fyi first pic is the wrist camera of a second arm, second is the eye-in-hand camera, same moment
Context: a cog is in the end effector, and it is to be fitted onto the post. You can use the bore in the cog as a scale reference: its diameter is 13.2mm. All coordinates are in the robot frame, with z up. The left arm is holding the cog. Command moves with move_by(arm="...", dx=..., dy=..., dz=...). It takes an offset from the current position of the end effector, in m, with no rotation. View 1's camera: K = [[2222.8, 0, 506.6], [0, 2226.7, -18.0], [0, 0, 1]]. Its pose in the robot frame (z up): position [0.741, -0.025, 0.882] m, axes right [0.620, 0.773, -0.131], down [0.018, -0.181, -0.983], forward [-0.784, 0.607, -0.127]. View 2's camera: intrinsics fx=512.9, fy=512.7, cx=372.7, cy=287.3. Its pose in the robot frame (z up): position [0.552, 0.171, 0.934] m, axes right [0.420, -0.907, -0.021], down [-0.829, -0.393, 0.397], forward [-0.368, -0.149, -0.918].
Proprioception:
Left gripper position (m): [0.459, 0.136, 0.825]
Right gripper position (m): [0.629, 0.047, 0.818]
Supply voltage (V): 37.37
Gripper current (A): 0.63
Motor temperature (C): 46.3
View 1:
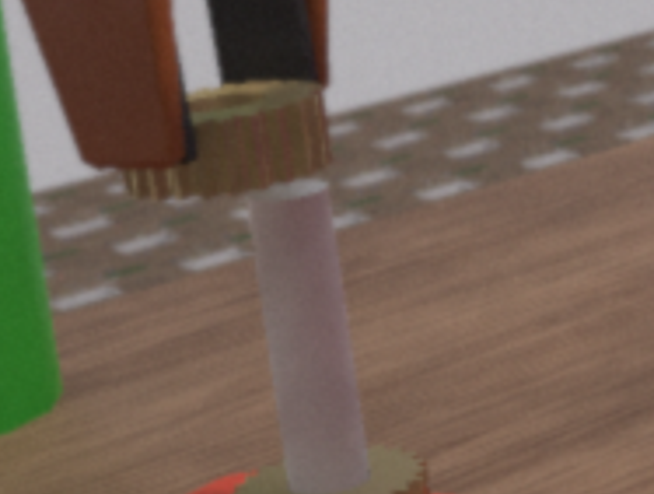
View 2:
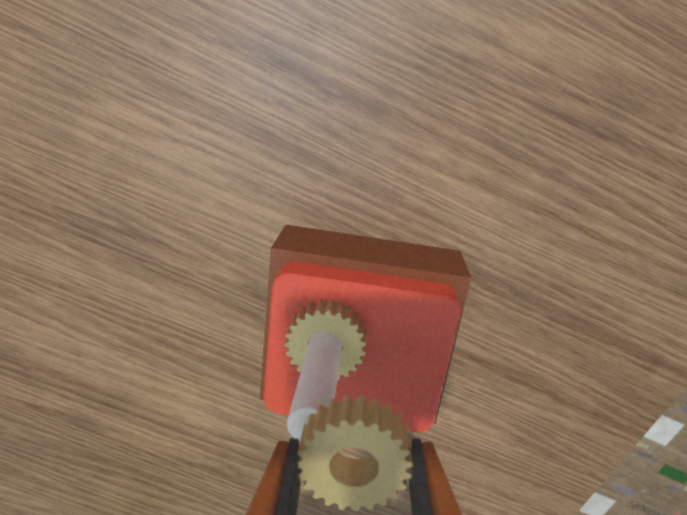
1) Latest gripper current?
0.63 A
